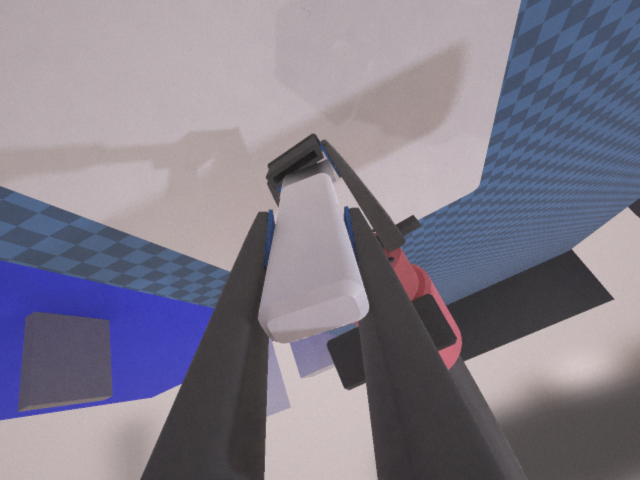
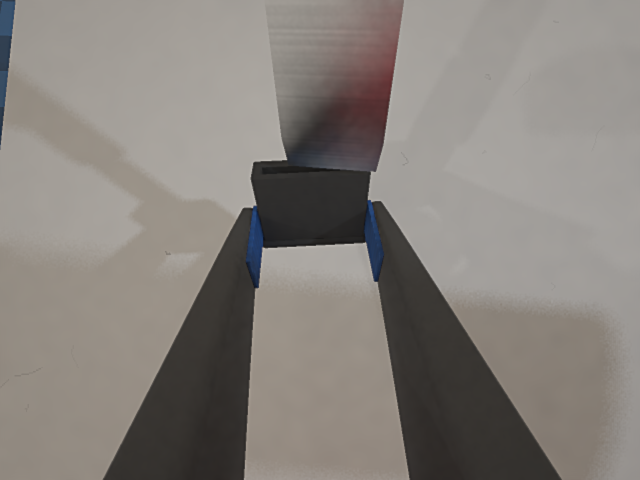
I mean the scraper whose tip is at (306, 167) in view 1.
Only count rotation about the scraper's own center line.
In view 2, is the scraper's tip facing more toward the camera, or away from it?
away
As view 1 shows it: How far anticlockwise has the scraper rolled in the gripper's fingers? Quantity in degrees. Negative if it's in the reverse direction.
19
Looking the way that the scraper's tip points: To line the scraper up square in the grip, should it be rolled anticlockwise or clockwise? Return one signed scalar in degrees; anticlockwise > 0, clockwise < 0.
-19
